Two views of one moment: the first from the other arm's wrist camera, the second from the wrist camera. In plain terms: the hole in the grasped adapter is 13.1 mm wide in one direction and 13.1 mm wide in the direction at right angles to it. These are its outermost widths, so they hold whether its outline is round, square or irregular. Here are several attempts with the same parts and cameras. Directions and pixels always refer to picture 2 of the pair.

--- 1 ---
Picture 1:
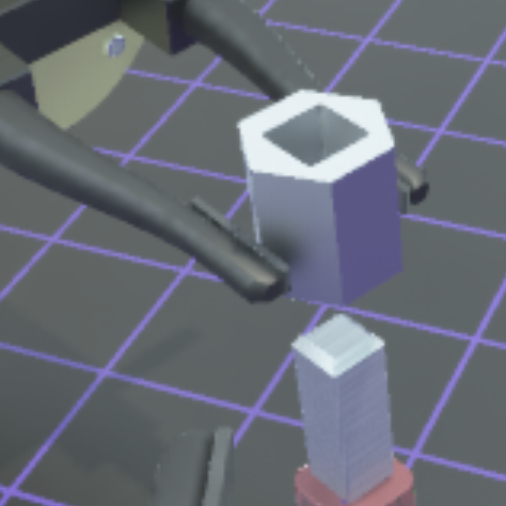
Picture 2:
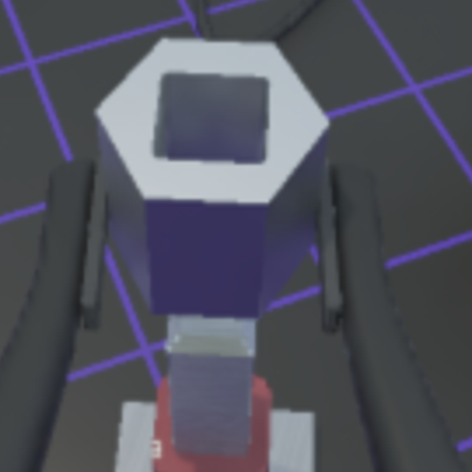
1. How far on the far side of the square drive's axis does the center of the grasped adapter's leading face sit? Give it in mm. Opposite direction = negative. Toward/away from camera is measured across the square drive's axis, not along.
0.0

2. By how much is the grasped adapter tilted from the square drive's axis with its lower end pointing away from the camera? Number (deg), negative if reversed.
0

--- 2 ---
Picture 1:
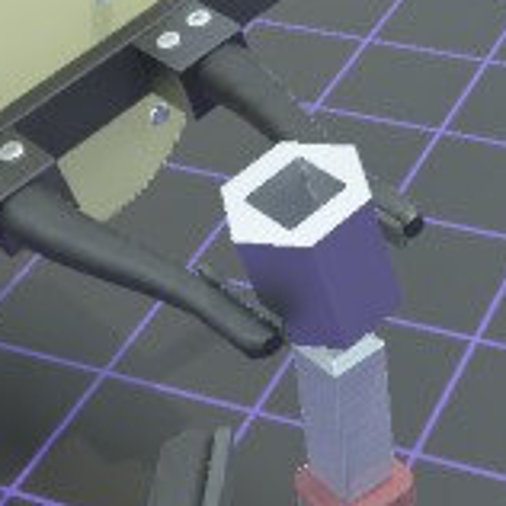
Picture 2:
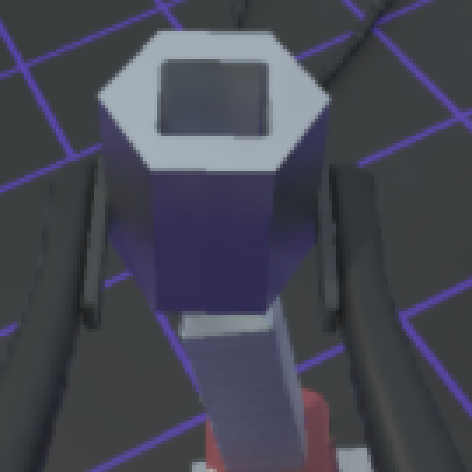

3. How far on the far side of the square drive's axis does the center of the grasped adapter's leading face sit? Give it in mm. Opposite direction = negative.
+0.1

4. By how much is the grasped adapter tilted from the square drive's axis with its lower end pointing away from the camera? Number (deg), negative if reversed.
+4

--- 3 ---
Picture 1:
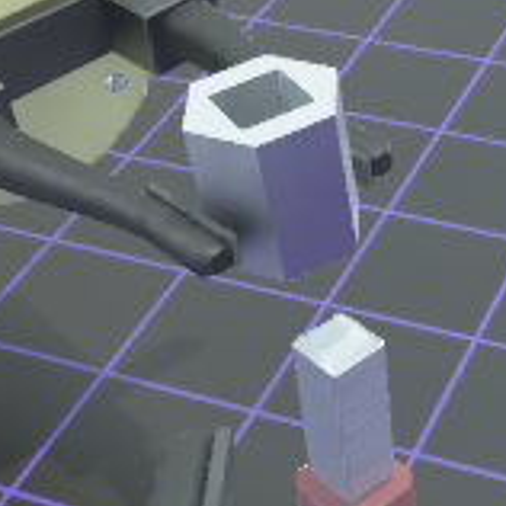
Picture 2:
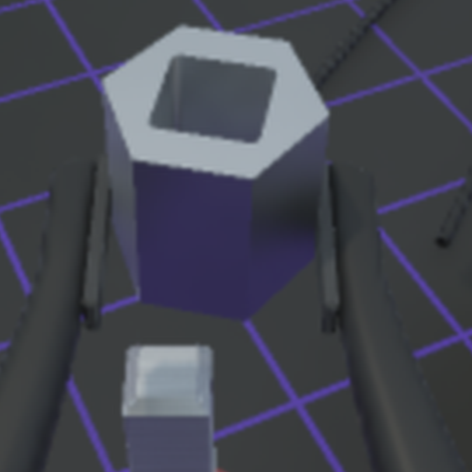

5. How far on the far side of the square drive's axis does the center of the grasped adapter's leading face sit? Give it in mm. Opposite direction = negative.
-0.9

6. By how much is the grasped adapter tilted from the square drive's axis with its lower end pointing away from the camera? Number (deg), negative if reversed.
+4

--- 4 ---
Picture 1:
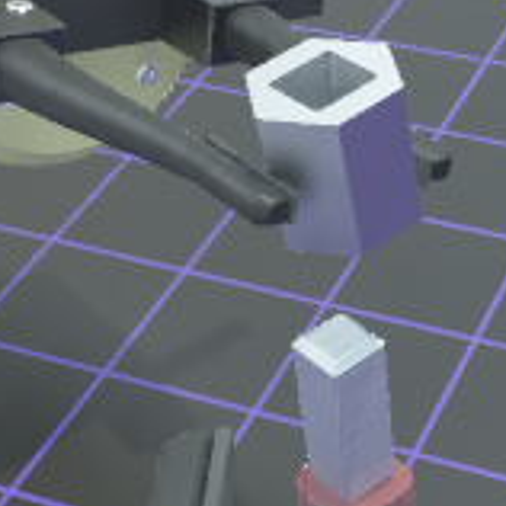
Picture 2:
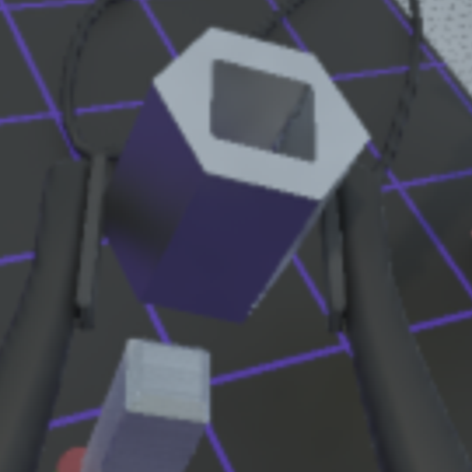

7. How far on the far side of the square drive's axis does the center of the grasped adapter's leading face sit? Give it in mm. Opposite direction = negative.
+0.4

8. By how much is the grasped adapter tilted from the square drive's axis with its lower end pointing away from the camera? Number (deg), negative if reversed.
+2

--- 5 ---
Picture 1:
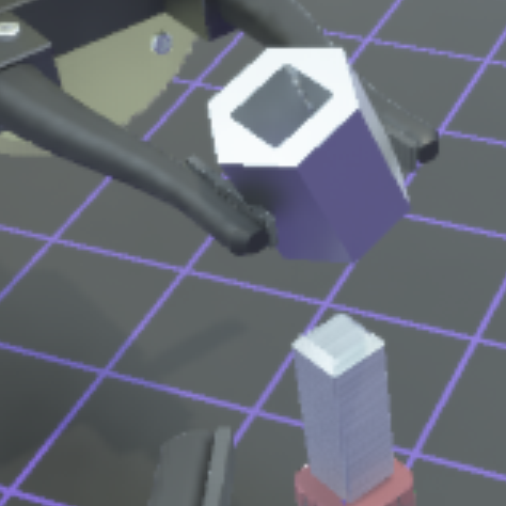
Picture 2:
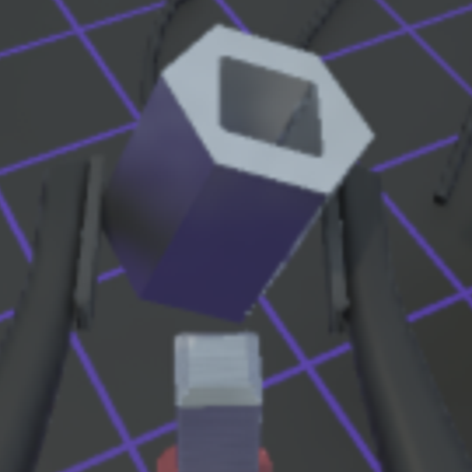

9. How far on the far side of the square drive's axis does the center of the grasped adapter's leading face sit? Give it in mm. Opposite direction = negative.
-0.2

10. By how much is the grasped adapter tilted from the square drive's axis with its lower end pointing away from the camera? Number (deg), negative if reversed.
0
